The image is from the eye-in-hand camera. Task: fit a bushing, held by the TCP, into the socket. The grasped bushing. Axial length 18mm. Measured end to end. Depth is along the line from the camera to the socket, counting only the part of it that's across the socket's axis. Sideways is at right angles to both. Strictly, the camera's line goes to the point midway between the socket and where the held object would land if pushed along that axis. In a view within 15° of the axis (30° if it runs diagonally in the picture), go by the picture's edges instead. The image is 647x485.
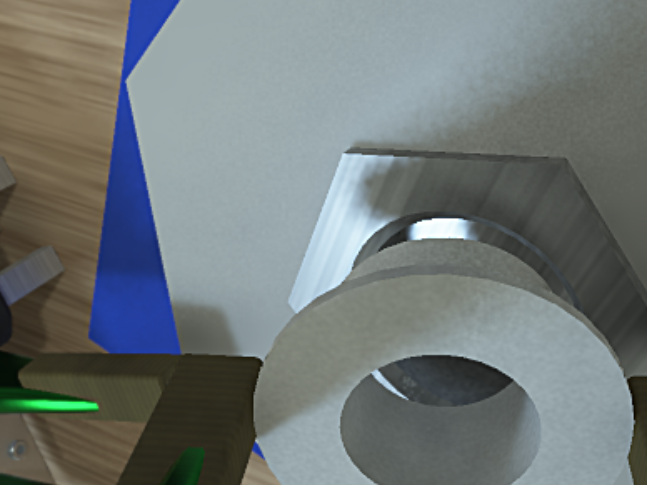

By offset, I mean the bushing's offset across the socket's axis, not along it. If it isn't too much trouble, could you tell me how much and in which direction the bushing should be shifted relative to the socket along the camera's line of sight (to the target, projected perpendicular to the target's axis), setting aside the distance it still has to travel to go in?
2.1 mm away from the camera

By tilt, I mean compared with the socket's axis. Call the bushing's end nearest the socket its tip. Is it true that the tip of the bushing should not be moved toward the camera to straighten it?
No

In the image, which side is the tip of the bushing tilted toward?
Left

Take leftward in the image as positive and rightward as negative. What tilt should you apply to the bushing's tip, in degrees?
-19°

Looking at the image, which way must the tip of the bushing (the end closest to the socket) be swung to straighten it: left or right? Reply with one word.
right
